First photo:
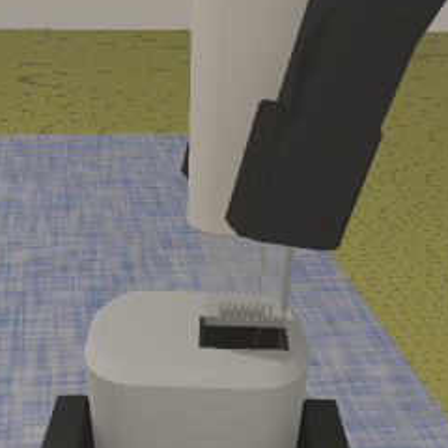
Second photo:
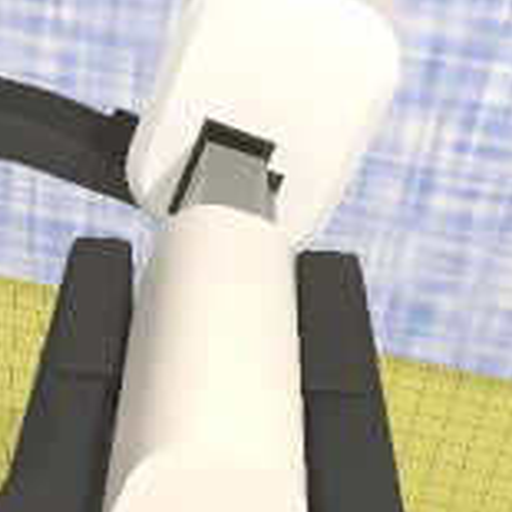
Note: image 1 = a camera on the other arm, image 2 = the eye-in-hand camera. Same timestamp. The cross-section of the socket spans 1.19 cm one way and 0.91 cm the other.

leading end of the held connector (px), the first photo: (243, 316)
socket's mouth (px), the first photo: (242, 332)
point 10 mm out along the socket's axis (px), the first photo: (246, 276)
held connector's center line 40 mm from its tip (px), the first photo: (265, 17)
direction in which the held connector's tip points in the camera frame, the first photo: [0.01, 0.85, 0.52]
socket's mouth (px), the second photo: (220, 179)
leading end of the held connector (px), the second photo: (217, 193)
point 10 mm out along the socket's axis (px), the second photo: (209, 227)
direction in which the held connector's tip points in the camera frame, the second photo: [0.12, -0.49, 0.86]
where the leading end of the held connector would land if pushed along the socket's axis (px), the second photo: (221, 179)
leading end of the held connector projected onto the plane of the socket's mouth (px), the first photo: (242, 332)

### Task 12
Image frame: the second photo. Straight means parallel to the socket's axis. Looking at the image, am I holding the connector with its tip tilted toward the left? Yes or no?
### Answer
Yes

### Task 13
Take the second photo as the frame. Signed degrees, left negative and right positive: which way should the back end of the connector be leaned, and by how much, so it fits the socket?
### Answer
-5°

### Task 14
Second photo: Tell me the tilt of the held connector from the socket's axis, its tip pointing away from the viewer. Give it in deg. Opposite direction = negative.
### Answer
-1
